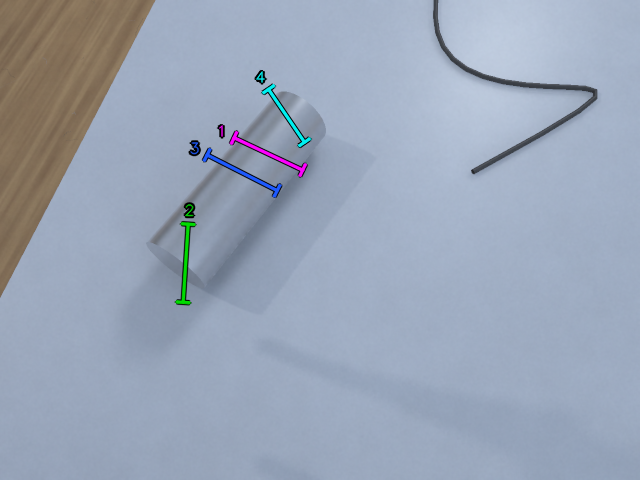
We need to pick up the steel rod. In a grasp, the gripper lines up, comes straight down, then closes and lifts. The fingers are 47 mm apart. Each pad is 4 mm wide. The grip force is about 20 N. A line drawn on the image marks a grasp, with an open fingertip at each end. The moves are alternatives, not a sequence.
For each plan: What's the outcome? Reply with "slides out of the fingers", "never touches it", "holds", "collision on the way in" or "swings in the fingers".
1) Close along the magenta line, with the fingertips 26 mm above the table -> slides out of the fingers
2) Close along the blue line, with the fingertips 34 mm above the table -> slides out of the fingers
